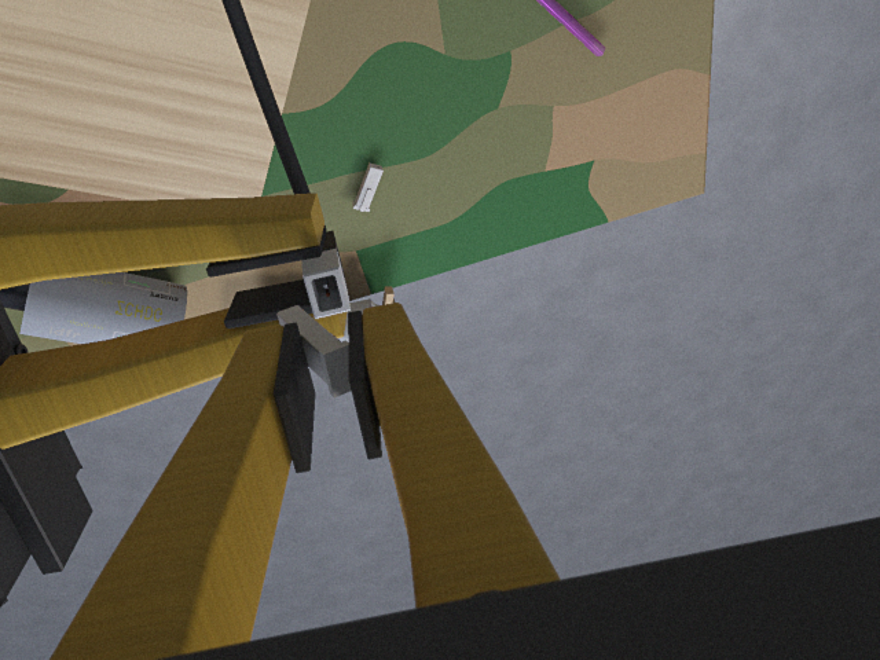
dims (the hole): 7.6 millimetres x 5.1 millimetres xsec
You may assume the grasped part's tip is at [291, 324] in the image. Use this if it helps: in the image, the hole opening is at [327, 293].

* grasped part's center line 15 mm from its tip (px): [320, 350]
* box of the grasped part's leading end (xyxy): [276, 304, 306, 344]
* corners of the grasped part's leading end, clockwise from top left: [276, 312], [297, 304], [306, 336], [285, 344]
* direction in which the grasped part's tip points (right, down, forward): [-0.49, -0.33, 0.81]
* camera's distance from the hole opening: 16.4 cm
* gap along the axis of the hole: 9.7 mm
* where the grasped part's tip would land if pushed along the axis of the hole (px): [290, 303]
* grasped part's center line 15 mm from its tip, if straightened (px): [292, 360]

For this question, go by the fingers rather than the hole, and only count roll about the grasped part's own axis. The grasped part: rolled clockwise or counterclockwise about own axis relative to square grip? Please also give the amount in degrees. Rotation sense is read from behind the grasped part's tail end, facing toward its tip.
0 degrees

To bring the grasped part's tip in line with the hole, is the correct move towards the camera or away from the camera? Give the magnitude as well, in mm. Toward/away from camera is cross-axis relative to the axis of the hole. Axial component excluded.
1.8 mm towards

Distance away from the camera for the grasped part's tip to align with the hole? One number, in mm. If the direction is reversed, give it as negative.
-1.8

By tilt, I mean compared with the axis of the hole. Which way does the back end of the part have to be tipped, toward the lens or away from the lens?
Away from the lens

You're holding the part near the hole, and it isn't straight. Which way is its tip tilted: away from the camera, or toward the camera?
away

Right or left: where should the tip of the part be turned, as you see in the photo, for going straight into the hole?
right

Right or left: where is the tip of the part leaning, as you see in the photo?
left

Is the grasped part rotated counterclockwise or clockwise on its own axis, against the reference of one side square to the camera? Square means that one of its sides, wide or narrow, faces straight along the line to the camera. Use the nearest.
clockwise

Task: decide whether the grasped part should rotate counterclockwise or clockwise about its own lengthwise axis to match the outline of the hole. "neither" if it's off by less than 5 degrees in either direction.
neither
